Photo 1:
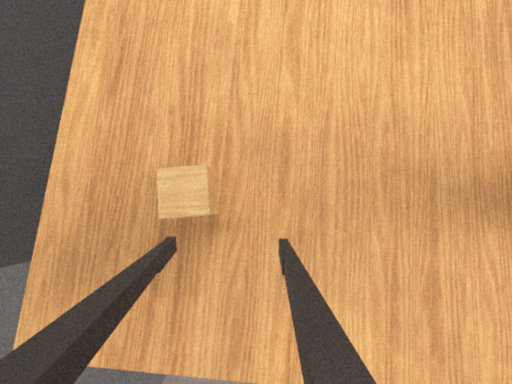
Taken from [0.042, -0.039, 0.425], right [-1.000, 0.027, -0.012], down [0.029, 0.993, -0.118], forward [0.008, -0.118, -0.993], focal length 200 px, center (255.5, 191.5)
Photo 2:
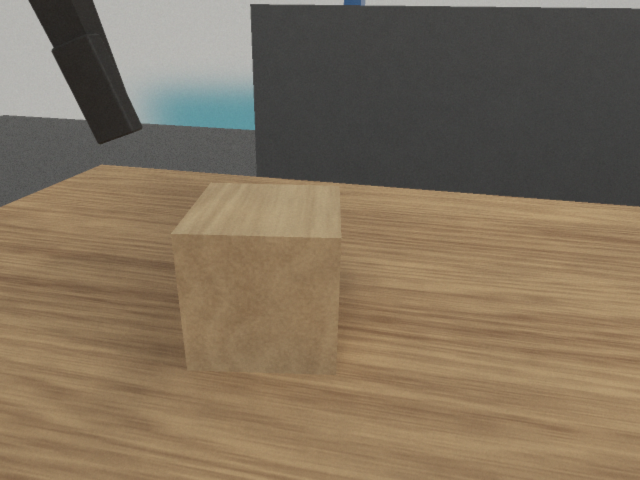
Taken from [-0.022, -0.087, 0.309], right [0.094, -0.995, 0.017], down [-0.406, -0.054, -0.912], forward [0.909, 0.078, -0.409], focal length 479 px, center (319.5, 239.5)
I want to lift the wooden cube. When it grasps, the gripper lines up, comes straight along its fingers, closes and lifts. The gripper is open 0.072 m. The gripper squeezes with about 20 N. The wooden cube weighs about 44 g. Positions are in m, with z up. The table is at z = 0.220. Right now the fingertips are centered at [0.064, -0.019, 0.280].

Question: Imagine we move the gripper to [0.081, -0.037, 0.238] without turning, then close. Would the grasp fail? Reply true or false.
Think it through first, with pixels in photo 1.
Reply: Open fingertips: [177, 218] and [255, 219]
Their height above the table: 0.018 m
Way in: a finger hits the wooden cube at [163, 218].
Answer: true
